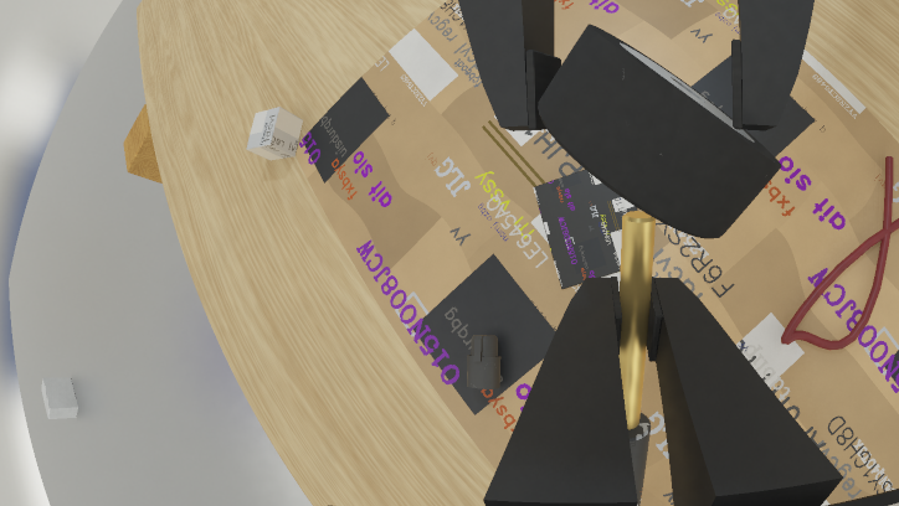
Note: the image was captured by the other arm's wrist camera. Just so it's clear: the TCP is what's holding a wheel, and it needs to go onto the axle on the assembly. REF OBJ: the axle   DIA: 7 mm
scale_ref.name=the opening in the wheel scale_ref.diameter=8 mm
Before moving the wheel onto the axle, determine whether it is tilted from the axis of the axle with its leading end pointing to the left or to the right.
Left
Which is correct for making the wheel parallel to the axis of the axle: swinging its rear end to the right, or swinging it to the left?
Left
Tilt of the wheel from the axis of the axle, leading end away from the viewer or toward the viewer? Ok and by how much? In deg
Away, 7 degrees
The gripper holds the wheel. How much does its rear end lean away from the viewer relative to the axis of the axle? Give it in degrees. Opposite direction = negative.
-7
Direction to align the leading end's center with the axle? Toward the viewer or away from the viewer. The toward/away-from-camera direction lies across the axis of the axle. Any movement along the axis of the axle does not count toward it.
Away
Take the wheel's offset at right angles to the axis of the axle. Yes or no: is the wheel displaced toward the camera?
Yes
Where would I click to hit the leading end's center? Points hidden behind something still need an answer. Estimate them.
(633, 164)
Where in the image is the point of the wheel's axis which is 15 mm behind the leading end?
(680, 100)
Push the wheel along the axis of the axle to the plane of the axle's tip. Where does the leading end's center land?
(631, 222)
